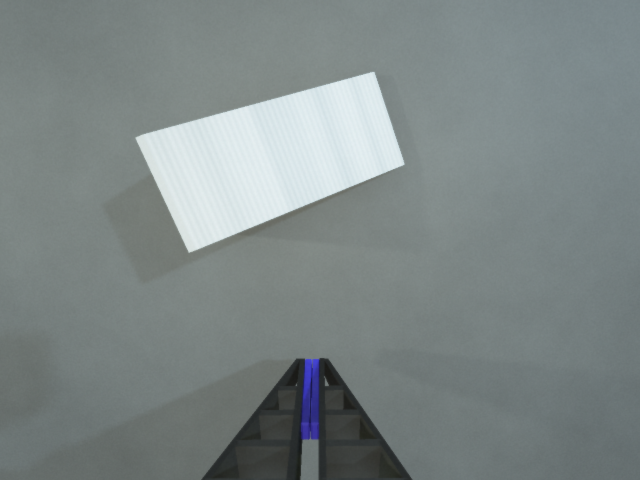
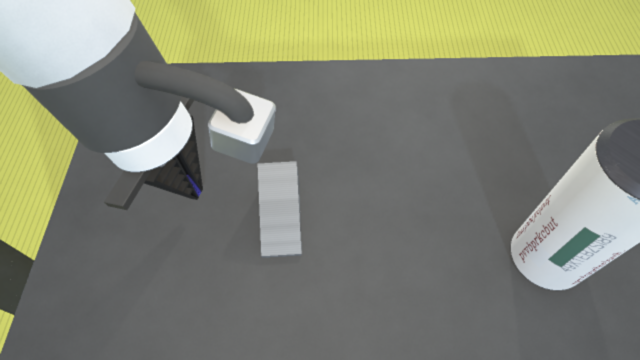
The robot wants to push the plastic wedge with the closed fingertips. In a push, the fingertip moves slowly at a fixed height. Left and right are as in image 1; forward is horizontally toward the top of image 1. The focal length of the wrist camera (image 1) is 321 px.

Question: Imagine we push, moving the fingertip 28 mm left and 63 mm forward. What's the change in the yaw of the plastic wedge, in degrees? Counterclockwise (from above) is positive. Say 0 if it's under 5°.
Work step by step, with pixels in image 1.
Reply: The push goes from [312, 365] to [219, 172].
In image 1, it goes mostly up.
The center of mass is at [265, 165].
The push's line passes left of the center of mass.
Pushing up, left of the center of mass, turns it clockwise.
Answer: -31
